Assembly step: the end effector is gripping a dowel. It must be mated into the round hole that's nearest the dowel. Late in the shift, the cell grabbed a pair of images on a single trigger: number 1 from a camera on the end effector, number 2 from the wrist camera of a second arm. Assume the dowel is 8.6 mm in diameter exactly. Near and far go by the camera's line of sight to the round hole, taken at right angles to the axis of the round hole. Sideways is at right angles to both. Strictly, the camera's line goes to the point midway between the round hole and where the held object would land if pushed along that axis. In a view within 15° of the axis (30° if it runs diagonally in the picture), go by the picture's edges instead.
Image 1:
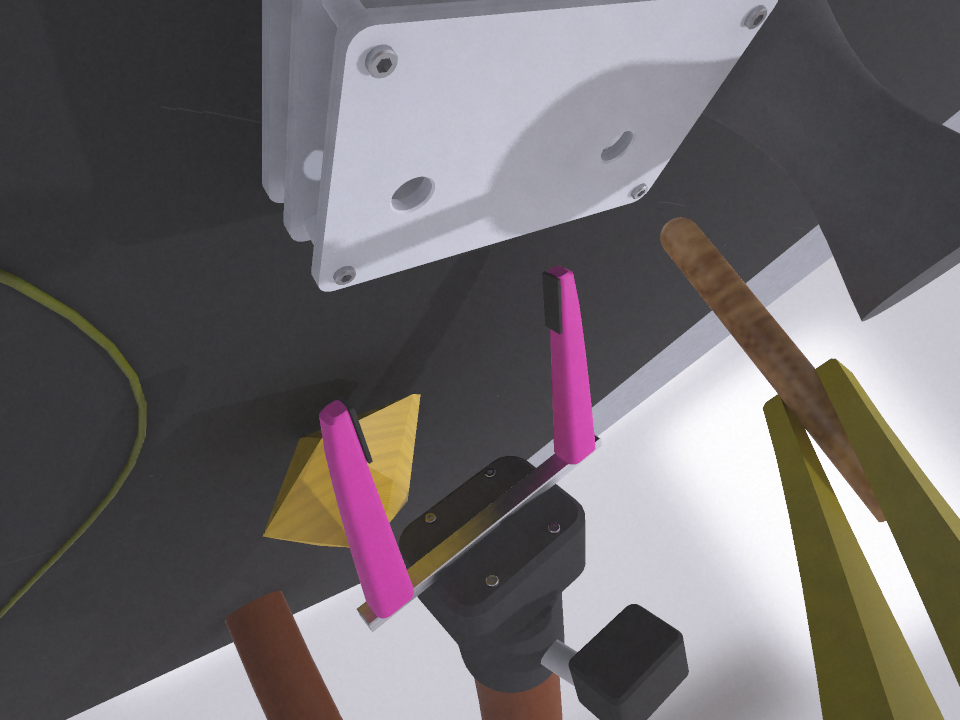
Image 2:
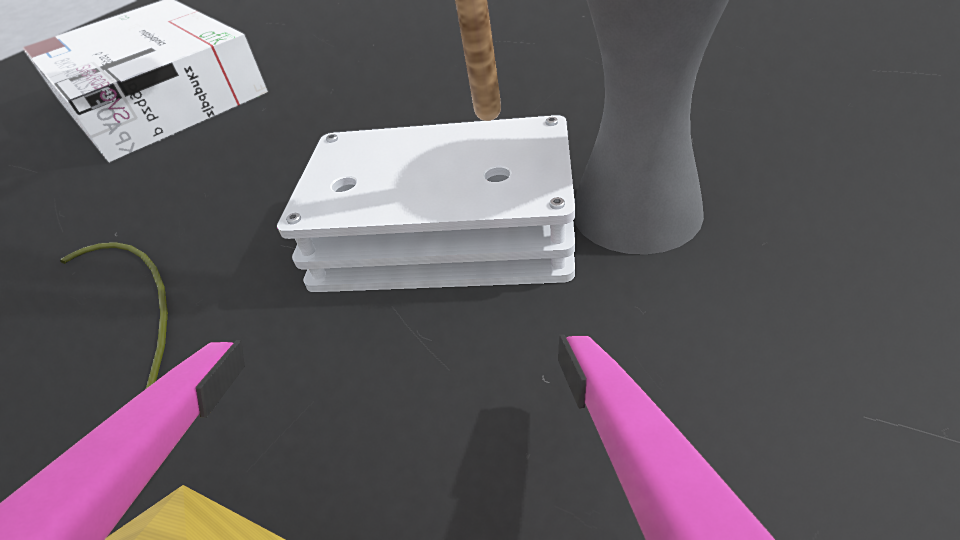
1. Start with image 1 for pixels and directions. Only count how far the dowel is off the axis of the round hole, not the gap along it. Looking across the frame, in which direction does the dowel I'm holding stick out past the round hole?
To the left.

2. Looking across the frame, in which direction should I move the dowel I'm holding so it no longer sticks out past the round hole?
To the right.

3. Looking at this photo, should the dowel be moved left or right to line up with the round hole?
It should be moved right.

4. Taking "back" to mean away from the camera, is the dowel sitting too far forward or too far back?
too far back

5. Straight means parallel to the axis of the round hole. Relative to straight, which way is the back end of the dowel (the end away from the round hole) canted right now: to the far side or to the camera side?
Camera side

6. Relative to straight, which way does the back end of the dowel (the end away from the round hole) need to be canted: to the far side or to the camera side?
Far side

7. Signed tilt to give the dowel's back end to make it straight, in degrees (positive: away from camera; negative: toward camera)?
+2°
